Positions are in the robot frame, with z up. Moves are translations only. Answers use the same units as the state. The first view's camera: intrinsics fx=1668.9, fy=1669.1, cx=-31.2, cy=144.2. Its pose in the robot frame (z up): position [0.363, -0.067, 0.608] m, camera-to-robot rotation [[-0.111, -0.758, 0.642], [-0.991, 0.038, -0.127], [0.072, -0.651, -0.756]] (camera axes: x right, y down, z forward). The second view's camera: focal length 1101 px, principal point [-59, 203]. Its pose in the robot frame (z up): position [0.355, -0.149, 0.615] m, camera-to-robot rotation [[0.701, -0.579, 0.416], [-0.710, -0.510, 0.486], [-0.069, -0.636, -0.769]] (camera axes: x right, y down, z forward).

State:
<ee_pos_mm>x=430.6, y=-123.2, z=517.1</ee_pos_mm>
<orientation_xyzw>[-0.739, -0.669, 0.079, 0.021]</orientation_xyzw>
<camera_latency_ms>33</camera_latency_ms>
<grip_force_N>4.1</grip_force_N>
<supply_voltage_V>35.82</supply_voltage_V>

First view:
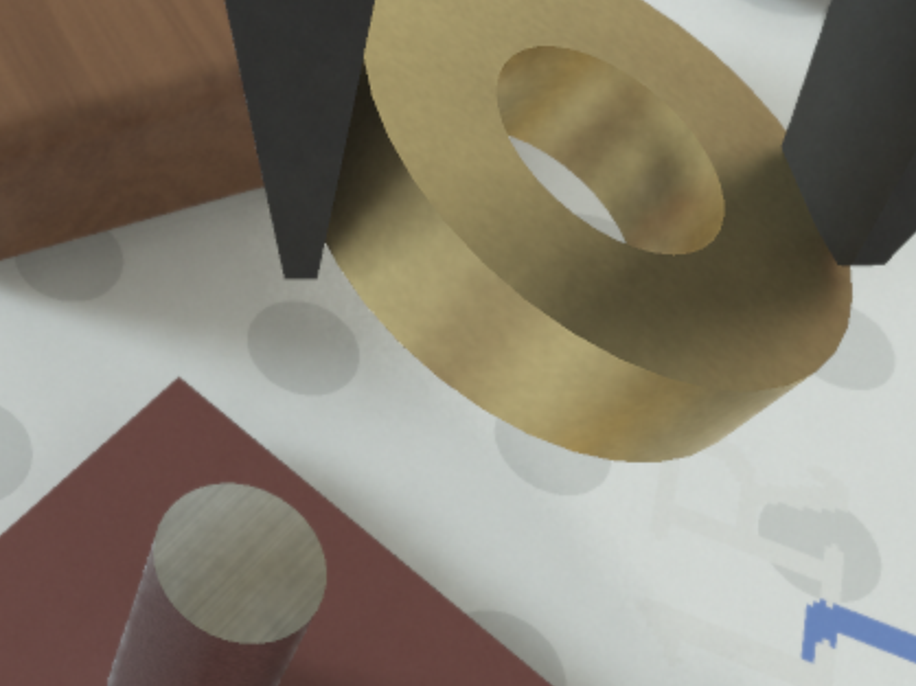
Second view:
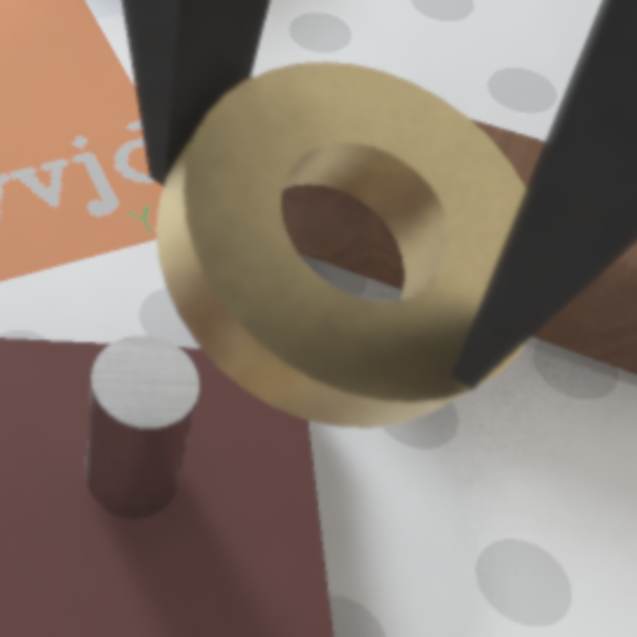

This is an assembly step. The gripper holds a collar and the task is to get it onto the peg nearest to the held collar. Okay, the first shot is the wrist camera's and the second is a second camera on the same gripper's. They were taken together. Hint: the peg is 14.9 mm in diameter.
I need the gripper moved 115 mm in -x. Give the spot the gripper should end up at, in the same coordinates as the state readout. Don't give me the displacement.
x=315.6, y=-123.2, z=517.1
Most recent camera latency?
33 ms
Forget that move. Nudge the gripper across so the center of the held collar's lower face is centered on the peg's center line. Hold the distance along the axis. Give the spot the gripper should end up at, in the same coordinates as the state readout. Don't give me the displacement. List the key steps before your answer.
Now at x=430.6, y=-123.2, z=517.1
Move by x=-7.3, y=16.1, z=0.0
x: 430.6 - 7.3 = 423.3
y: -123.2 + 16.1 = -107.1
z: 517.1 + 0.0 = 517.1
Answer: x=423.3, y=-107.1, z=517.1
